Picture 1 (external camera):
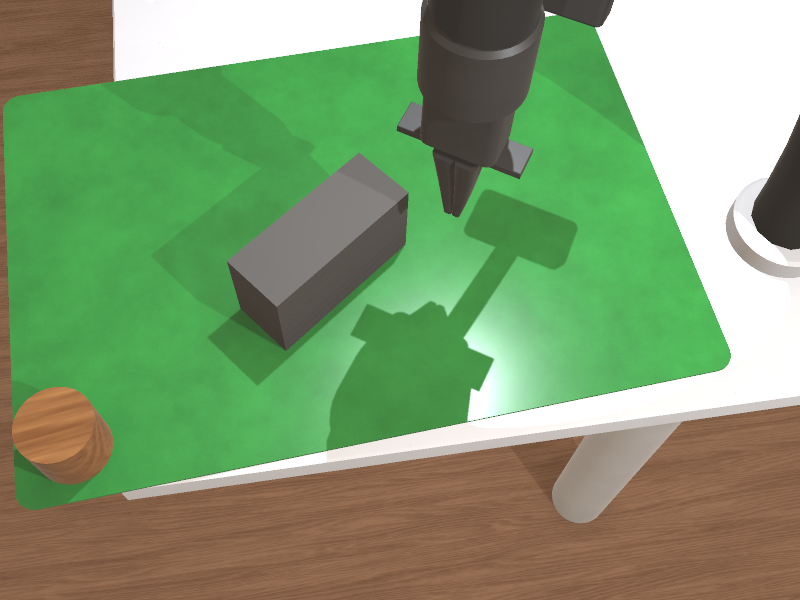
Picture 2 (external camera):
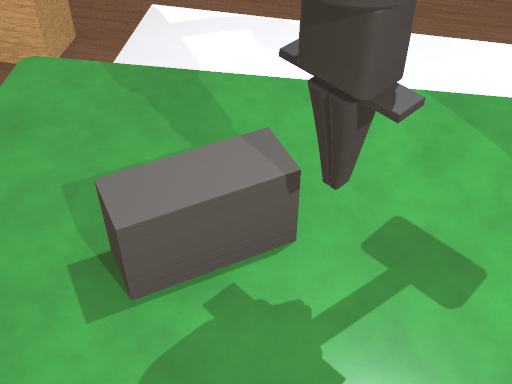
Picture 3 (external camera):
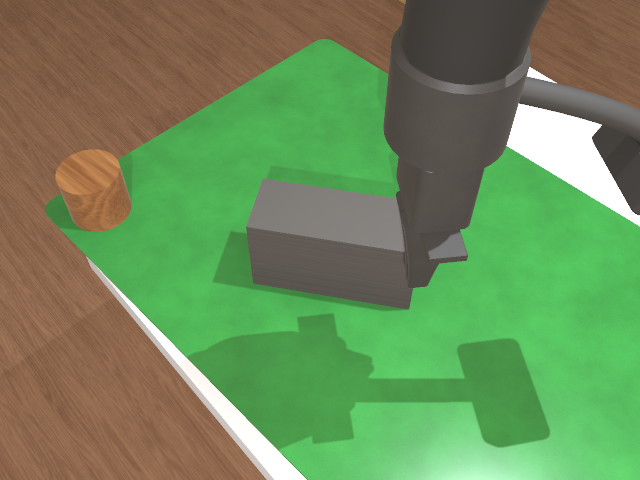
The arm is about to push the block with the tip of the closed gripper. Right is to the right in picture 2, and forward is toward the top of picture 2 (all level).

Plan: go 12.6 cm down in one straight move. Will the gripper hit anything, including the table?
Yes.
